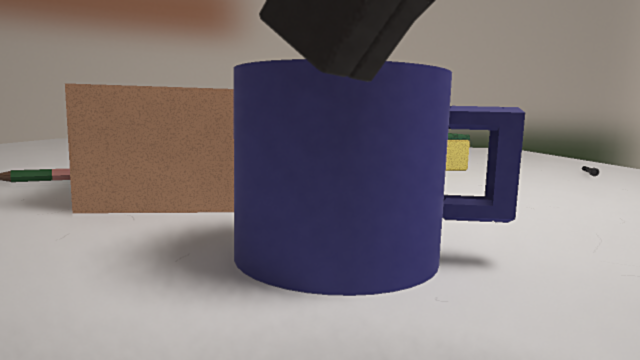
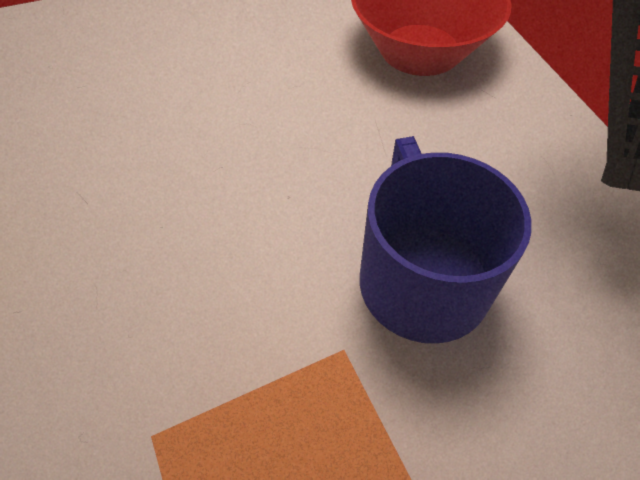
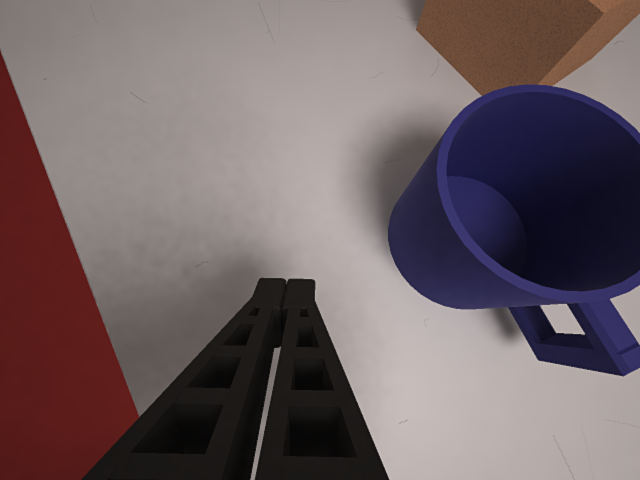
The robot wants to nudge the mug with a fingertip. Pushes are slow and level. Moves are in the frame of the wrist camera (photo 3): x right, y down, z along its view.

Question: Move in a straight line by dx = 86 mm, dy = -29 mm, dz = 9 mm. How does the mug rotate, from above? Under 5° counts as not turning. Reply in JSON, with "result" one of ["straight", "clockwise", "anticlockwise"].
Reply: {"result": "straight"}

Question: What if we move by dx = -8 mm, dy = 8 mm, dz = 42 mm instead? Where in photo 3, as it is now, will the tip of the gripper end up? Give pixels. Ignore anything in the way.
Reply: (280, 297)

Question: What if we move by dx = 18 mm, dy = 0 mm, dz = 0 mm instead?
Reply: (338, 297)

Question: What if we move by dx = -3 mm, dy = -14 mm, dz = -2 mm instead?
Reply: (278, 257)

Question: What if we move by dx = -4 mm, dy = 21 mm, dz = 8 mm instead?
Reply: (280, 348)

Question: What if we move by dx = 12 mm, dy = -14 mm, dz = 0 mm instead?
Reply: (323, 255)

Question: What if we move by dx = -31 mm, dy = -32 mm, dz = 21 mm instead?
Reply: (216, 209)

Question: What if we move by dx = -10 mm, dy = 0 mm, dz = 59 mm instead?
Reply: (280, 276)
